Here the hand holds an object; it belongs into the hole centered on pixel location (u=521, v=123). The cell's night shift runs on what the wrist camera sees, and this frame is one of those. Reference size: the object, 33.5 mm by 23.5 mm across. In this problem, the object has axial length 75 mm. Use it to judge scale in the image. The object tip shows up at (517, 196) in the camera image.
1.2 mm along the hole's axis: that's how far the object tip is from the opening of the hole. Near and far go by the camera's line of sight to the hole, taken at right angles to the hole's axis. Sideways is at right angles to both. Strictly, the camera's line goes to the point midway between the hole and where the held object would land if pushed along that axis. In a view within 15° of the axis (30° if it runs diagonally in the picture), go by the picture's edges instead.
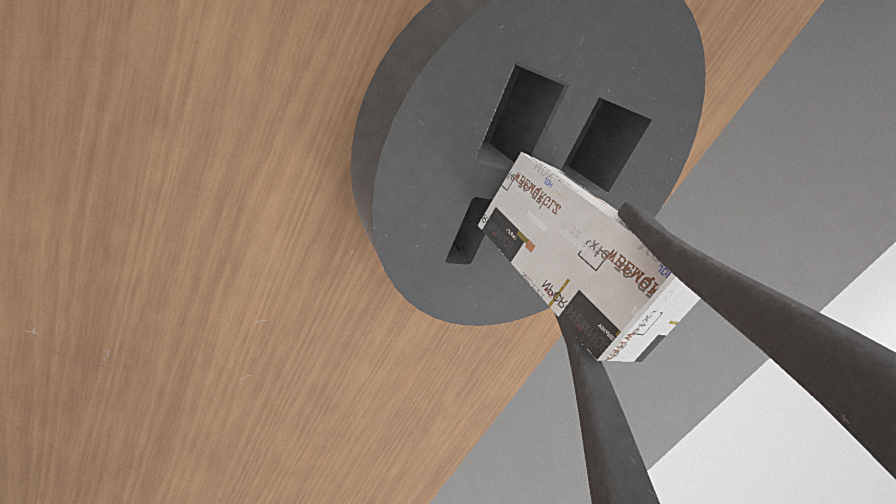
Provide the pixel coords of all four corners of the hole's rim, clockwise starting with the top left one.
(516, 65), (566, 86), (525, 171), (477, 160)
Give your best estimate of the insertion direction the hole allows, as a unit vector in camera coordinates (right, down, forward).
[-0.41, -0.57, 0.71]
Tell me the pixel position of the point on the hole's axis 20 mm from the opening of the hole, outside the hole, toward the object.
(553, 144)
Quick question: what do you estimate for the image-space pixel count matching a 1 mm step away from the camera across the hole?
2.1
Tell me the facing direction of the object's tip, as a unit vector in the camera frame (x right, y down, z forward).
[-0.41, -0.57, 0.71]
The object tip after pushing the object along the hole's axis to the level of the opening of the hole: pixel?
(516, 195)
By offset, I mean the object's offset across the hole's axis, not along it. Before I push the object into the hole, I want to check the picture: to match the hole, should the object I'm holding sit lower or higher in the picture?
higher
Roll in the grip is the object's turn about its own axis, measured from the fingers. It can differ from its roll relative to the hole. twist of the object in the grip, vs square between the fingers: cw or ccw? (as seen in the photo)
cw
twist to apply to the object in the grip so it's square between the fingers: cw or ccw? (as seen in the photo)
ccw
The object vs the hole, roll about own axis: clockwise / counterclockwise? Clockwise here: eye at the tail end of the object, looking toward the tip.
Clockwise
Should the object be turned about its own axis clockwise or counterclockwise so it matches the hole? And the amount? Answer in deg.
Counterclockwise, 8 degrees
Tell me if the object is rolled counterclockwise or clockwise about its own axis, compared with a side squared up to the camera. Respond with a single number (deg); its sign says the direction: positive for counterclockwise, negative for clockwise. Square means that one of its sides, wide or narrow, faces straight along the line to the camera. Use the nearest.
15
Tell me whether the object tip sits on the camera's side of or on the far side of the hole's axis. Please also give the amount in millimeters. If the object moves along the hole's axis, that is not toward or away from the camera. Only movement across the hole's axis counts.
Far side, 21.0 mm
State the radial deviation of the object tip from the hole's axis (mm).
30.8 mm
